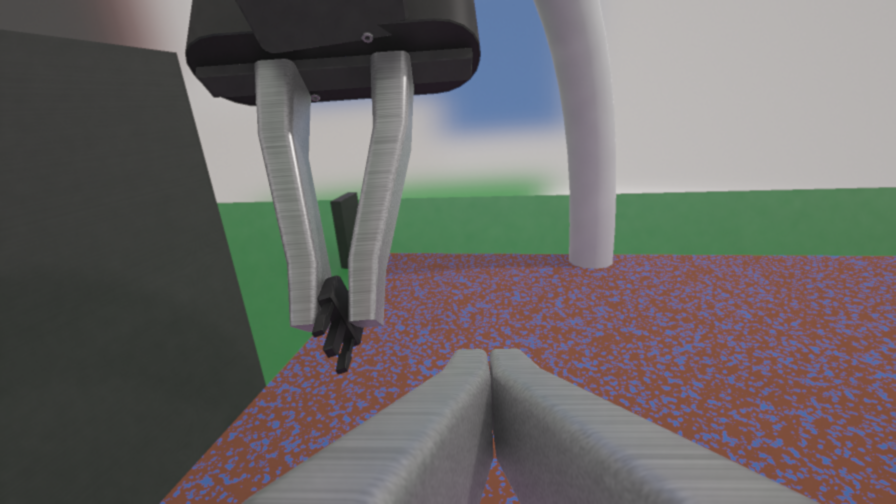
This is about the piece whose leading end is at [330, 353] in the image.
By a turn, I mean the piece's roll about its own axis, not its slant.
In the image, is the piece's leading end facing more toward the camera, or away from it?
toward
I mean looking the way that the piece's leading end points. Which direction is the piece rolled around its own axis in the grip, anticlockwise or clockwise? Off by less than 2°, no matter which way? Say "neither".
clockwise
